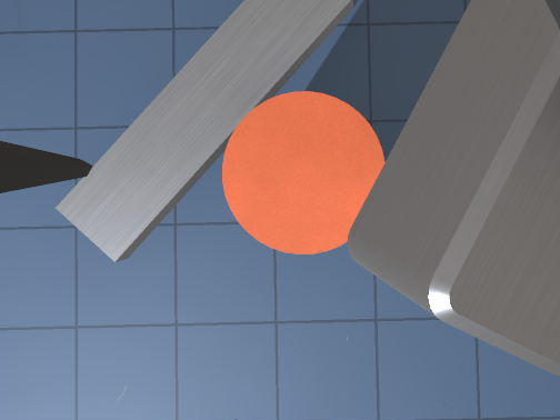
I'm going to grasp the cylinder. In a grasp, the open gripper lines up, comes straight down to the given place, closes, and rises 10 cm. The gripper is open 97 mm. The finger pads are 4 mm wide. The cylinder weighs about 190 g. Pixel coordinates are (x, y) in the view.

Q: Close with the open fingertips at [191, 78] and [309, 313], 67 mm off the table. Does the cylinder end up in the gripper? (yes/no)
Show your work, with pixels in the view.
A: Way in: clear.
The fingers overlap it by 24 mm from their tips.
They meet a corner or a slope.
That's too steep for friction to hold.
Answer: no
